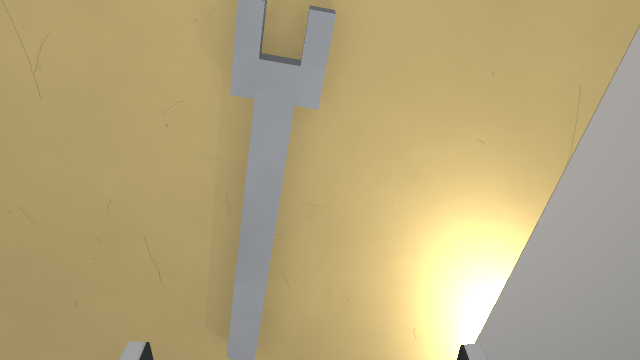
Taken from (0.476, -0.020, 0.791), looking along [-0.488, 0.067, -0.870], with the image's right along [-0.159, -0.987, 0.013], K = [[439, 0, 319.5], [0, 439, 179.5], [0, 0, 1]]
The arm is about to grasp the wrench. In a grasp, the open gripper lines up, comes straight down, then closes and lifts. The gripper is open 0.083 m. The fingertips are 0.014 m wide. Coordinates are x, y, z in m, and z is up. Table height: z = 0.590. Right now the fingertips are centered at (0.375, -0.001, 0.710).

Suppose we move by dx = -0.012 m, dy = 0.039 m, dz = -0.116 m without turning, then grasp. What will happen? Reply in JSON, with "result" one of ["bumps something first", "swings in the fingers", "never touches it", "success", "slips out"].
{"result": "success"}

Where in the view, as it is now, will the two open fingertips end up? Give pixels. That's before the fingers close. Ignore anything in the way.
(160, 194) and (319, 197)

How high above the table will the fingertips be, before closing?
0.004 m

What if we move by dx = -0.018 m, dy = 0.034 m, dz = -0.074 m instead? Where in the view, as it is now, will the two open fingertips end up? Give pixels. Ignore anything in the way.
(147, 253) and (334, 256)

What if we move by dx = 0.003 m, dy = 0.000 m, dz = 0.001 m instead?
(149, 353) and (456, 356)

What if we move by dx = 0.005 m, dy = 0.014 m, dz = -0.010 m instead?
(111, 326) and (397, 329)
